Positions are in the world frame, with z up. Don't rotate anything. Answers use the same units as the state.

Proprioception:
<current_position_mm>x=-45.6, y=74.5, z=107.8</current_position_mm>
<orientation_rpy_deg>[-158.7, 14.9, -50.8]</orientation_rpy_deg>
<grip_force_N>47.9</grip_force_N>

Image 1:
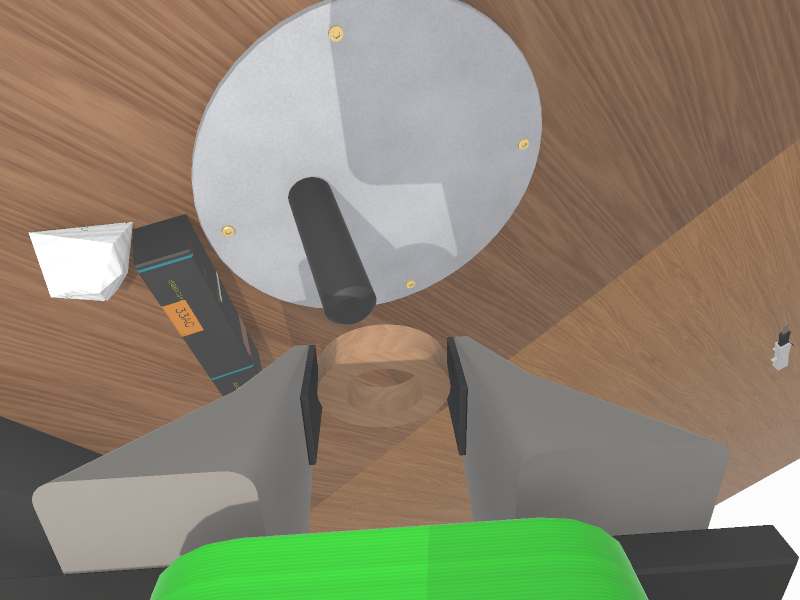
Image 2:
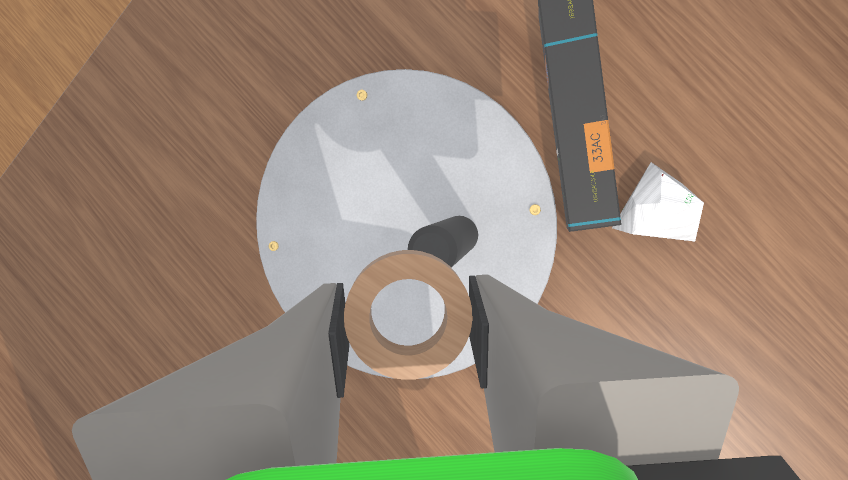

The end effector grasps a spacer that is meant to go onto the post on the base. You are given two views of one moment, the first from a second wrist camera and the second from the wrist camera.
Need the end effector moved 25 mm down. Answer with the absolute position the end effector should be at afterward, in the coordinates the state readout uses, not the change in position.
x=-45.6, y=74.5, z=82.8
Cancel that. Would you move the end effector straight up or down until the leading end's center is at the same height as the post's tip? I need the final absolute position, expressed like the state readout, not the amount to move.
x=-45.6, y=74.5, z=80.2
